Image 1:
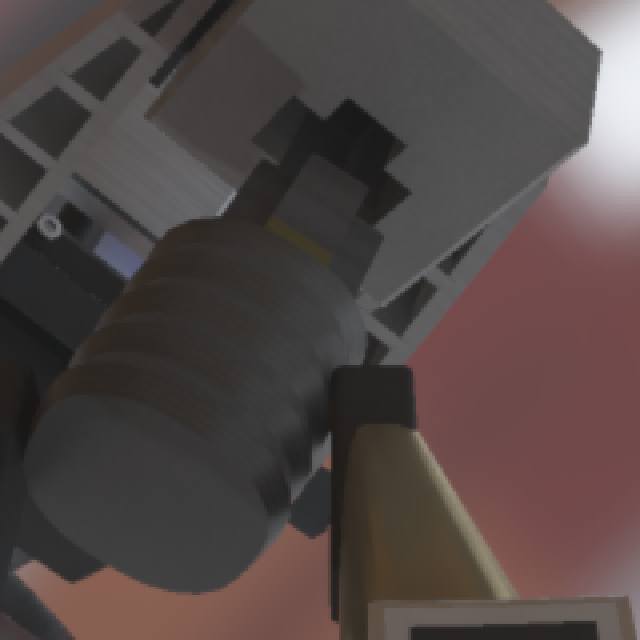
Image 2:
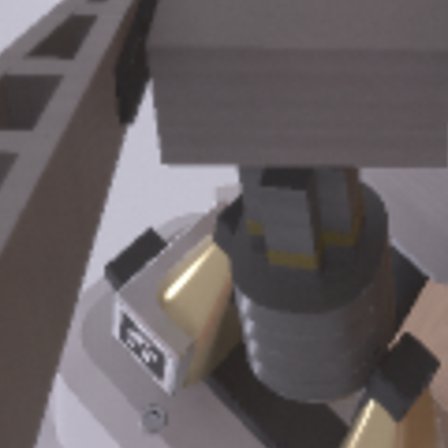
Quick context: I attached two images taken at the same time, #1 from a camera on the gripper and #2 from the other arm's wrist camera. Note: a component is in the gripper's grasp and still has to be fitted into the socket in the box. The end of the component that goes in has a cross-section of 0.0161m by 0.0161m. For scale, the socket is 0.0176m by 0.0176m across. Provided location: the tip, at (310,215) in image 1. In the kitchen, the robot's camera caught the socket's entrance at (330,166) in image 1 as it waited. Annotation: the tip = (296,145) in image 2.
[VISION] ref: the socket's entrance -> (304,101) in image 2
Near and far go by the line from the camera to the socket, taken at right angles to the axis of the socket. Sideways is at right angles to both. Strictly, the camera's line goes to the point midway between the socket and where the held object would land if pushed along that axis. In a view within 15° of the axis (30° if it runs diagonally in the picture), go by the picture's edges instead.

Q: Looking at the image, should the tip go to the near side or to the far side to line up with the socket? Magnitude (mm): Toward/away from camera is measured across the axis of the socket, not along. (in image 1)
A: 3 mm to the near side
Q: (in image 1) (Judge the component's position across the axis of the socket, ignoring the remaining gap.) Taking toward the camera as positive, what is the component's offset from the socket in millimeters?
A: -3 mm
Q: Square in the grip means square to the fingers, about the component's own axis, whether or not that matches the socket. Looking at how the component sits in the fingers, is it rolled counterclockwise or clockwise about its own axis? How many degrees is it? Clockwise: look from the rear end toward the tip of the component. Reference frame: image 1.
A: 28.1 degrees clockwise
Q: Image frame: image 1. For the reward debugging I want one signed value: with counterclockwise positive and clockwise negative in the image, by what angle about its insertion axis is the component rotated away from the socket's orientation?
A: 10.9°
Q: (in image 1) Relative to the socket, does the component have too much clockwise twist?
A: No.
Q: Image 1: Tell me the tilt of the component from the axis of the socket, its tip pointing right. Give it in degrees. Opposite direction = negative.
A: 3.8
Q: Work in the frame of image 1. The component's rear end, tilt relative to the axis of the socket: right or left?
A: Left
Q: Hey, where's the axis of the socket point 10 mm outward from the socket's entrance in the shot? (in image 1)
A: (307,217)
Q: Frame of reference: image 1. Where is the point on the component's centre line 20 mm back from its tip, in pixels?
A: (245,324)
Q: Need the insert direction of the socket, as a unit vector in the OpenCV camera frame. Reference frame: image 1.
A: [0.25, -0.58, 0.77]
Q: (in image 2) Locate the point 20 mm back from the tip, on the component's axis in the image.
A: (309,235)
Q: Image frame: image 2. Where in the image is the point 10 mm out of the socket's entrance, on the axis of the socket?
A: (306,149)
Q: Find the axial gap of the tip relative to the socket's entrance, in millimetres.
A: 6
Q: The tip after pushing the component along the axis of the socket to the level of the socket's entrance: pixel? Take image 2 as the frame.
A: (295,114)
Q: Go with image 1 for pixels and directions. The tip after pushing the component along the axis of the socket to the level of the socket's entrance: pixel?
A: (325,184)
